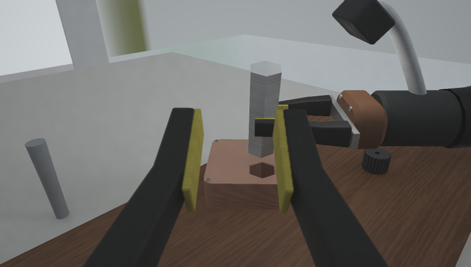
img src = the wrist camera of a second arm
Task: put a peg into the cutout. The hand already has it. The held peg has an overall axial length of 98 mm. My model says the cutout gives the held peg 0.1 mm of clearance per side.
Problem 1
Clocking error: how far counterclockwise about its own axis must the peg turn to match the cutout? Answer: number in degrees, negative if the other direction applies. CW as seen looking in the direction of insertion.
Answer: 0
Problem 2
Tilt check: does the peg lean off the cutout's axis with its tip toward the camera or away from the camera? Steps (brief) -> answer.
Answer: If it were straight, the peg would be seen about 60° from end-on
It's seen about 48° from end-on
Its tail end leans 60 - 48 = 12° toward the camera, so its tip points away from the camera
So: away
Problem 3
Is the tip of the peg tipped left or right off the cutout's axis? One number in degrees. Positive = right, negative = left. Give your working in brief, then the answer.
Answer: Tip at (260, 148)
50 mm back along its center line: (262, 111)
If it were straight, that would be at (261, 106)
The difference has a component of 1.6 px right
At about 0.97 px/mm, that's 1.6 / 0.97 = 1.6 mm
Its tail end leans asin(1.6 / 50) = 2° that way, so its tip points left
So: -2
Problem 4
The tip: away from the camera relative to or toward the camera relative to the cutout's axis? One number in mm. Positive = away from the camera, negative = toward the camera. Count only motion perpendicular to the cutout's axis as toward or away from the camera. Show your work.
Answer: Tip at (260, 148), cutout at (262, 169)
Gap along the axis ≈ 20.9 mm
Pushed straight in, it lands at (260, 164)
Its miss has a component of 5.2 px away from the camera
Scale that way ≈ 0.49 px/mm
Offset = 5.2 / 0.49 = 10.6 mm
So: +10.6
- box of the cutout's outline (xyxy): [249, 162, 274, 177]
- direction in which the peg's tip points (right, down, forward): [0.01, 0.78, 0.63]
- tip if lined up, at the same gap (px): (262, 153)
